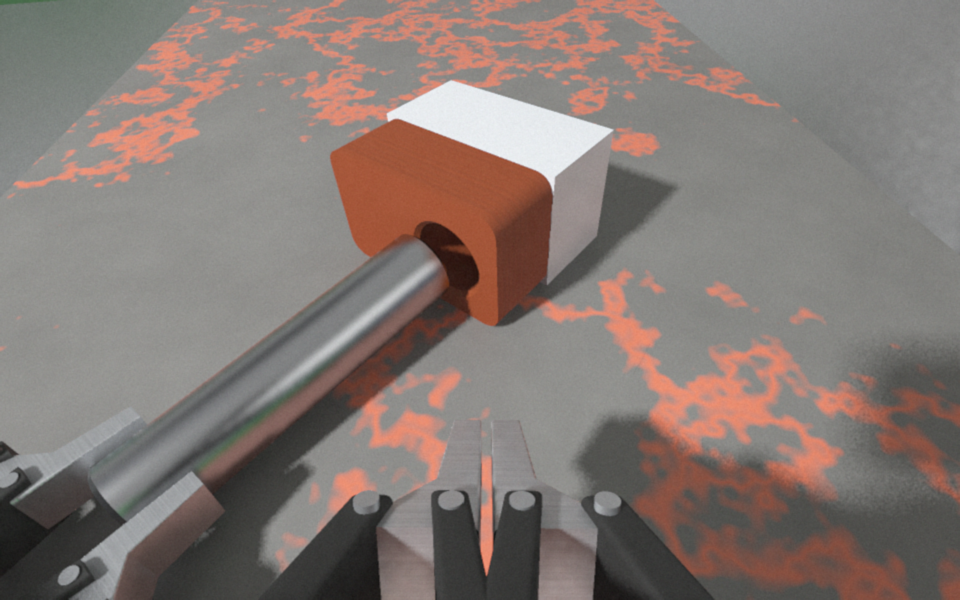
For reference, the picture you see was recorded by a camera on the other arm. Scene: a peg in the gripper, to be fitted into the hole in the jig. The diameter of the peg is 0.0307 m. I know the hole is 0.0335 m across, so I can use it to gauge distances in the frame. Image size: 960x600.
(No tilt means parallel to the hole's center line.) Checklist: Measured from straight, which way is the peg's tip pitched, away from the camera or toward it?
The tip is pitched 5° toward the camera.
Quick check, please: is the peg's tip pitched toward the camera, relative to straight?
Yes
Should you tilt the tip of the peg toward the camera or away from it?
away
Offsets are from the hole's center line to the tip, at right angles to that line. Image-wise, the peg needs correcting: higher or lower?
Lower
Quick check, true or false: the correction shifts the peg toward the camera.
True
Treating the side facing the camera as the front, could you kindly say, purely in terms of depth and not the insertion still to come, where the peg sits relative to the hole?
Behind it
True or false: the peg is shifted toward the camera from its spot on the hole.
False
